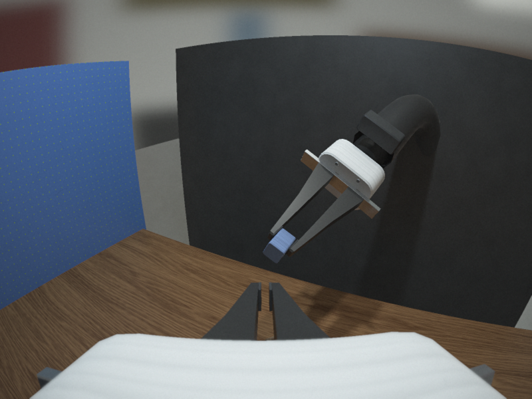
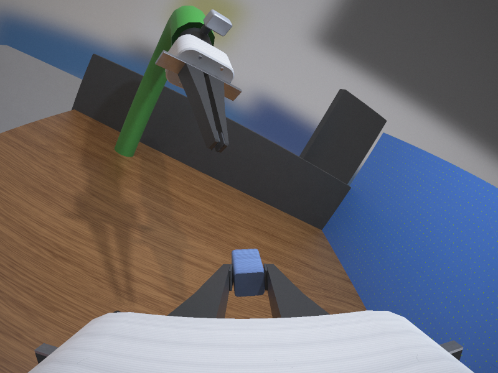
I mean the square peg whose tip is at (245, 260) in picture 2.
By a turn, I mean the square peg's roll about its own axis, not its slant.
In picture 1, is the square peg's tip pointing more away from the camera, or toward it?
toward
